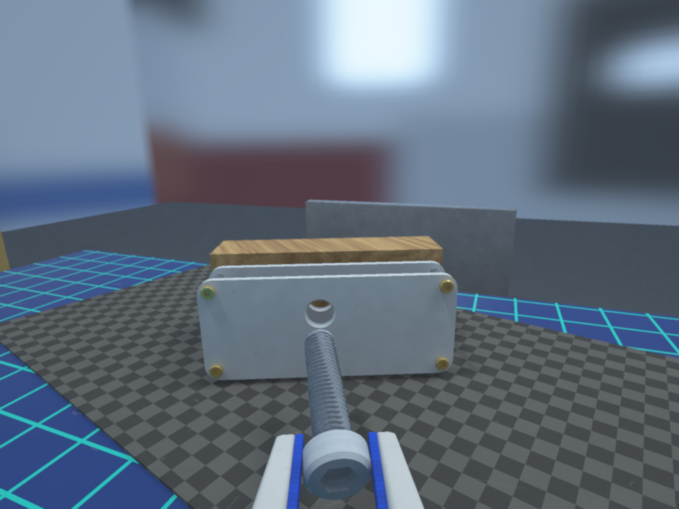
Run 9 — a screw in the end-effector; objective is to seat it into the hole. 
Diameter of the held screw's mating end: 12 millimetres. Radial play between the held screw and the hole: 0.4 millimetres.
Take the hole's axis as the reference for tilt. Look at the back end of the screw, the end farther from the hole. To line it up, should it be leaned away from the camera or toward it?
Toward it

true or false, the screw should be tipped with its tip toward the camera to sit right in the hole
false

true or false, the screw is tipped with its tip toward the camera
true

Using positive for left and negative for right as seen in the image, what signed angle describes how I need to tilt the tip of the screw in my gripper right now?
-6°

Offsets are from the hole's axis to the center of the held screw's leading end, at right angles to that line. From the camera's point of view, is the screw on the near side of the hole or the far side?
The near side.

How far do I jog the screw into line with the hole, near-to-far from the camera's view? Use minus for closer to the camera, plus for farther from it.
+1.3 mm
